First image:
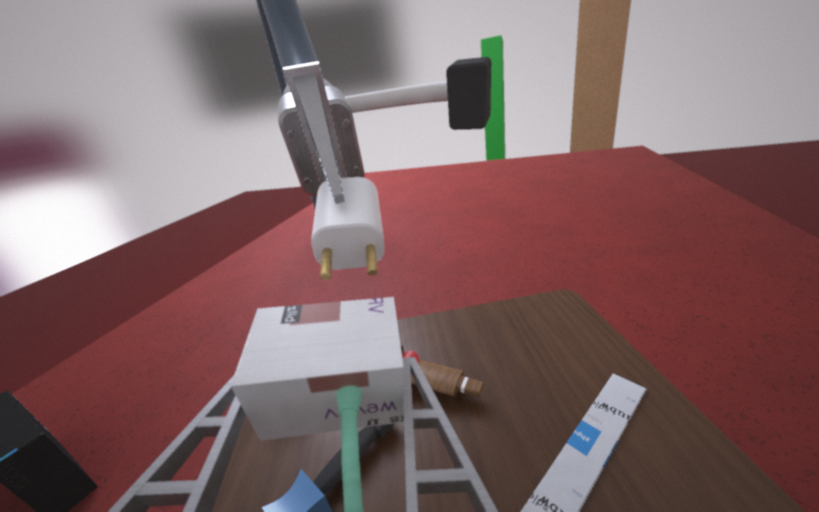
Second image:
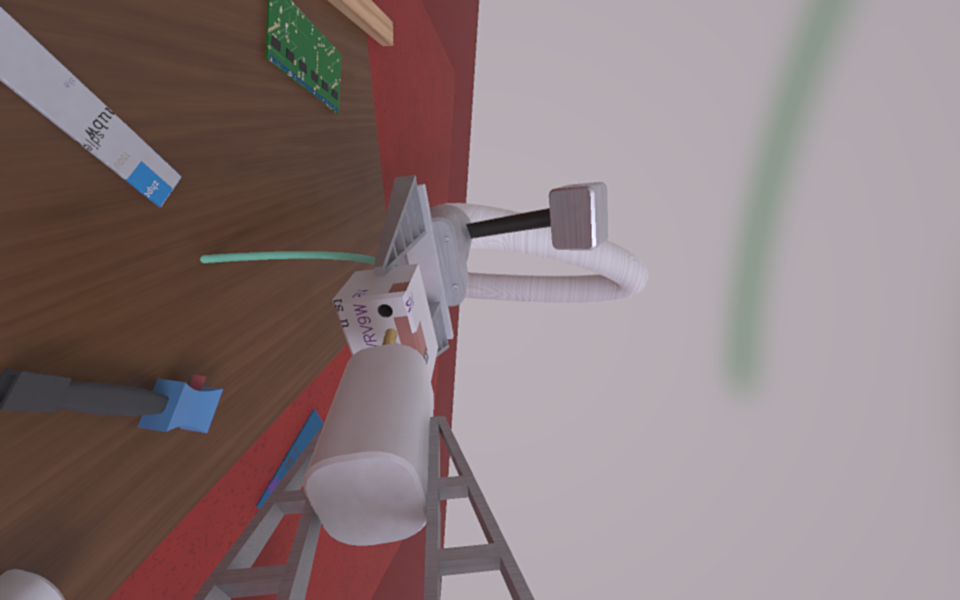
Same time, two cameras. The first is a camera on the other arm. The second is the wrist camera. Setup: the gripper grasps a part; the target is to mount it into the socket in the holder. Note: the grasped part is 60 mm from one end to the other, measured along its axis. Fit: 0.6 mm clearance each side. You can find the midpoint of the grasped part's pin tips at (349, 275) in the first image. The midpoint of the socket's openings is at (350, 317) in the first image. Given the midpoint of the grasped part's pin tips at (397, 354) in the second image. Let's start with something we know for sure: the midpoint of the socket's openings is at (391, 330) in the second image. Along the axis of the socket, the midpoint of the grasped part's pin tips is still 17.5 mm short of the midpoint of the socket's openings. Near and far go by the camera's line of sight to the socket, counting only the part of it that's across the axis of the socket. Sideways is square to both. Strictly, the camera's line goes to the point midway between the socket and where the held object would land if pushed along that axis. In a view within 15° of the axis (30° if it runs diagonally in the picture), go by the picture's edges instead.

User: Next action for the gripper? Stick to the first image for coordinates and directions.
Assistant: Tilt the part's back end 6° away from the camera, pivoting on its tip. Move the part 1 mm right and 6 mm away from the camera. Then slide it straight in.
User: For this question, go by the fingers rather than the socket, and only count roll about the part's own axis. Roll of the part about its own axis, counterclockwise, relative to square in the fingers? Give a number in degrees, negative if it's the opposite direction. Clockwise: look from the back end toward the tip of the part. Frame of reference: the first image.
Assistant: 6
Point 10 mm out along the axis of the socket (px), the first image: (351, 299)
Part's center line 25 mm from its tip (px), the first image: (348, 237)
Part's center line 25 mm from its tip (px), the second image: (388, 400)
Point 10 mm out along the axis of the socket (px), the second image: (385, 344)
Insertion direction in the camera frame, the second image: [0.02, -0.46, 0.89]
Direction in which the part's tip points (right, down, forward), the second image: [-0.08, -0.45, 0.89]
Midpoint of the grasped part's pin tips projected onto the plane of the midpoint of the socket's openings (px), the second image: (406, 329)
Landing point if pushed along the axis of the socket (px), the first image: (348, 304)
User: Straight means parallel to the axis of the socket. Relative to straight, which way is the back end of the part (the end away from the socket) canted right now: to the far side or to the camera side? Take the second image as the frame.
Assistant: Camera side
